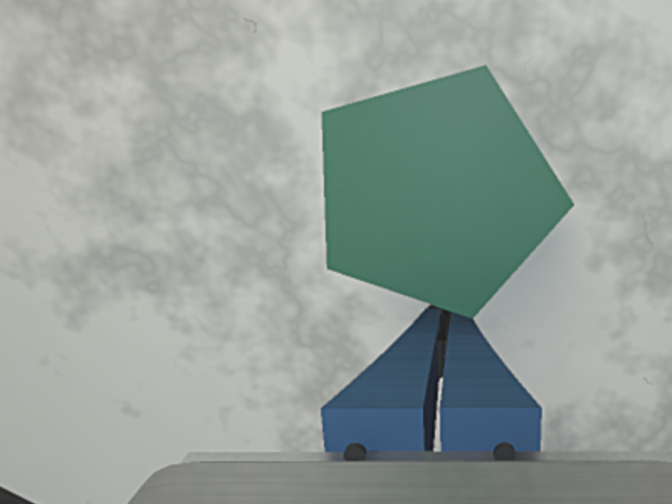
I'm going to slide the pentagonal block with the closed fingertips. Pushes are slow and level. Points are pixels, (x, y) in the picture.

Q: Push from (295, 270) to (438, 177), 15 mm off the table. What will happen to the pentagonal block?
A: It slides along with almost no turn.
